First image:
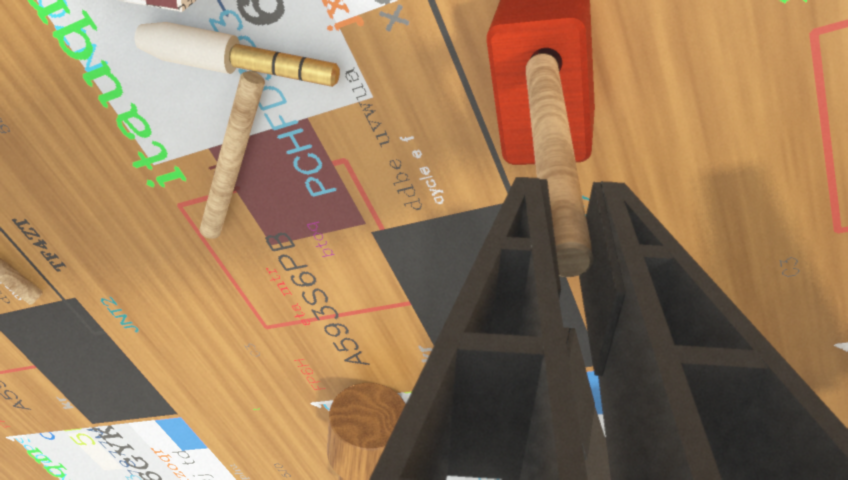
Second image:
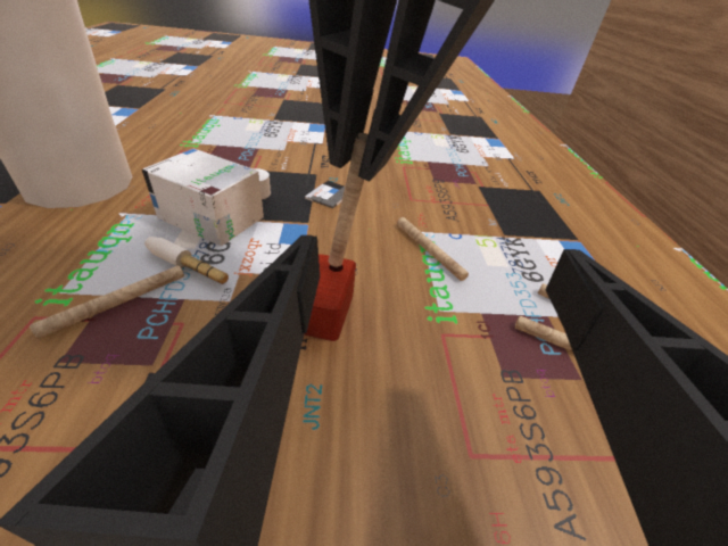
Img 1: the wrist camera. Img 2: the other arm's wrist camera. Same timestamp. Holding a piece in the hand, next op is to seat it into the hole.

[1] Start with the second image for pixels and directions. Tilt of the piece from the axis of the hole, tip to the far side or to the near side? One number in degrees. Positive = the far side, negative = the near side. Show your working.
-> Tip at (335, 262)
50 mm back along its center line: (357, 172)
If it were straight, that would be at (339, 165)
The difference has a component of 3.9 px to the near side
At about 1.11 px/mm, that's 3.9 / 1.11 = 3.5 mm
Its back end leans asin(3.5 / 50) = 4° that way, so its tip points to the far side
Final answer: +4
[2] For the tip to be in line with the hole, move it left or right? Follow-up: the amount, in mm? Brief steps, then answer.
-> Tip at (335, 262), hole at (336, 267)
Gap along the axis ≈ 2.7 mm
Pushed straight in, it lands at (335, 266)
Its miss has a component of 1.3 px left
Scale that way ≈ 2.03 px/mm
Offset = 1.3 / 2.03 = 0.6 mm
Final answer: 0.6 mm right
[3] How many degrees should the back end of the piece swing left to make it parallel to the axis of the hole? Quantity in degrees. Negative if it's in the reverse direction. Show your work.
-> Tip at (335, 262)
50 mm back along its center line: (357, 172)
If it were straight, that would be at (339, 165)
The difference has a component of 17.5 px right
At about 2.53 px/mm, that's 17.5 / 2.53 = 6.9 mm
Its back end leans asin(6.9 / 50) = 8° that way, so its tip points left
Final answer: +8
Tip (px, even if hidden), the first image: (541, 67)
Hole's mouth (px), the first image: (545, 63)
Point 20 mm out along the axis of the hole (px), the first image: (537, 105)
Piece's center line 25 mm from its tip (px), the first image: (550, 125)
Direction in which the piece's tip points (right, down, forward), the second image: [-0.23, 0.69, 0.69]
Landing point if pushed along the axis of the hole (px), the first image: (542, 62)
